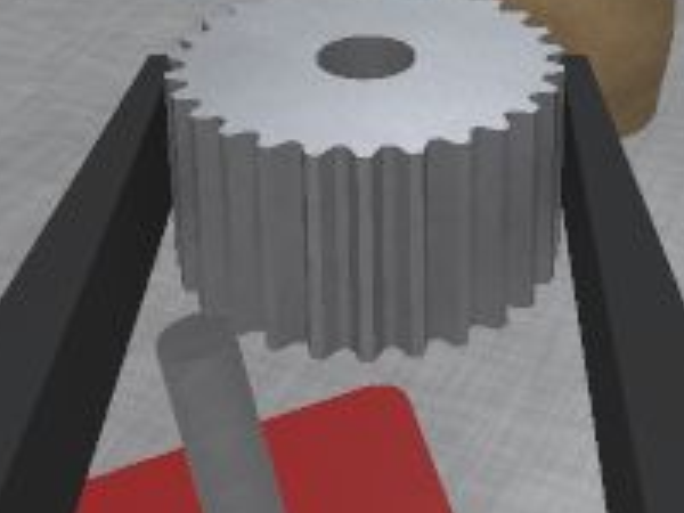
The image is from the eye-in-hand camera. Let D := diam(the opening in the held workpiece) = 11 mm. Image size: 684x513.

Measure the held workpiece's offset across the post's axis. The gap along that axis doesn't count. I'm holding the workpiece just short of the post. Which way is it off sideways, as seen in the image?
Right.
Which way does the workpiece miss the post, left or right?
right
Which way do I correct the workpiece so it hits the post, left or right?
left
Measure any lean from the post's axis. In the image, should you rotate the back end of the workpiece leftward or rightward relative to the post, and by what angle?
Leftward, 11°
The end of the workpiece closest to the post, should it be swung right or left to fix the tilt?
It should be swung right.
